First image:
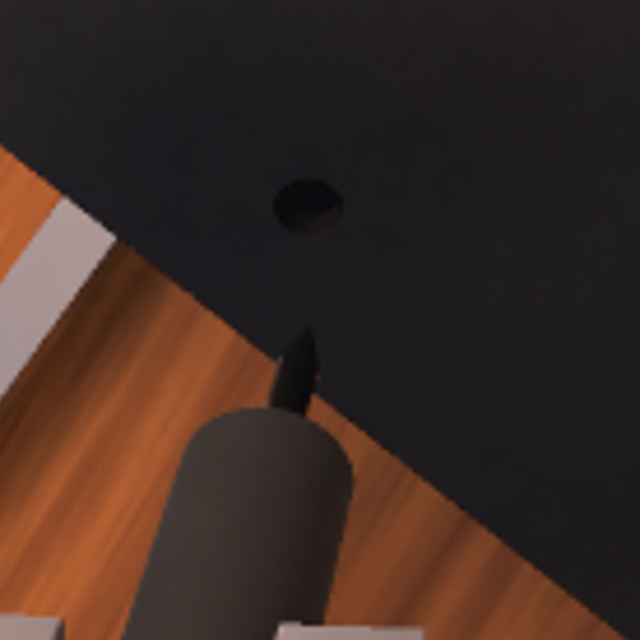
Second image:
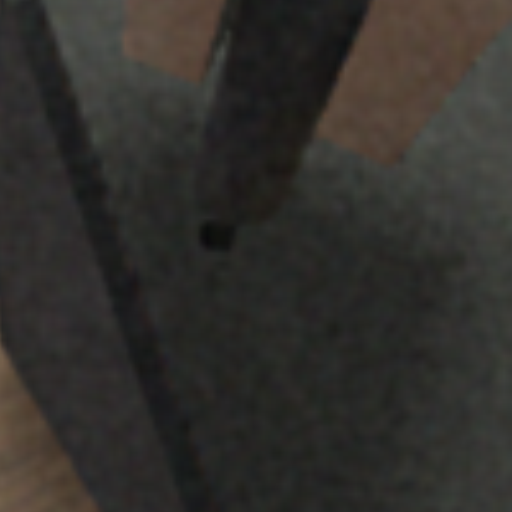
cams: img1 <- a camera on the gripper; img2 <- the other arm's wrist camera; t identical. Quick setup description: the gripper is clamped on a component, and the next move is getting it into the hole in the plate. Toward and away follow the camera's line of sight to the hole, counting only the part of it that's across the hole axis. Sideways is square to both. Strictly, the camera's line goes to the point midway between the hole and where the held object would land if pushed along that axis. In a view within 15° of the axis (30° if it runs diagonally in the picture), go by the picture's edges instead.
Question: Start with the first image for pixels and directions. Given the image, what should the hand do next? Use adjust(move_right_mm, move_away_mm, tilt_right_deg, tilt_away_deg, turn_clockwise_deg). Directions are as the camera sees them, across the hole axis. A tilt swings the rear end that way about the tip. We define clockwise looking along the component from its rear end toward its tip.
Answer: adjust(-0.7, -5.4, 6, 1, 0)

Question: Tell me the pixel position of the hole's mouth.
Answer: x=308, y=207

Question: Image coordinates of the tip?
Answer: x=308, y=329

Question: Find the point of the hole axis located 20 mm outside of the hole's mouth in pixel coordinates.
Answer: x=292, y=390

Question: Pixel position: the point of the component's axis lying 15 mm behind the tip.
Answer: x=269, y=469

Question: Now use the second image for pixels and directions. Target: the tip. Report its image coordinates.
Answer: x=214, y=252

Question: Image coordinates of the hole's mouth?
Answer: x=217, y=235

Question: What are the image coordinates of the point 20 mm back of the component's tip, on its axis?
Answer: x=247, y=160

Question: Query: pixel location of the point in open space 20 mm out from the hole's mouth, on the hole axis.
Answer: x=264, y=161

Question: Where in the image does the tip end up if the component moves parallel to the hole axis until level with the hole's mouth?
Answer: x=201, y=273

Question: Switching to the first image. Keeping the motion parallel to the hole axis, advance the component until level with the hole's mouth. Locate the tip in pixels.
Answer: x=313, y=273

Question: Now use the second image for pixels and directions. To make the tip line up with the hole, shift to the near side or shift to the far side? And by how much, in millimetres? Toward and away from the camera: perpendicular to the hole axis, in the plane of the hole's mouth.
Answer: far side, 5.4 mm

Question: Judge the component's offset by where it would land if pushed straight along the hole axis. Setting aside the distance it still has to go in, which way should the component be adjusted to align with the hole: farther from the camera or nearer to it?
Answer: Farther

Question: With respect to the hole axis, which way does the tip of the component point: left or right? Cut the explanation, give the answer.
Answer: right

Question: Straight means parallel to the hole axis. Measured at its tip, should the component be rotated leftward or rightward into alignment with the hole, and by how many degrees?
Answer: Leftward, 6.4°

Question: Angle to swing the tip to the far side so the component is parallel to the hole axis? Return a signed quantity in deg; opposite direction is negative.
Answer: 1.4

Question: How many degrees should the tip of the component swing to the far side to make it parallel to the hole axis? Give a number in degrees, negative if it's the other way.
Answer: 1.4
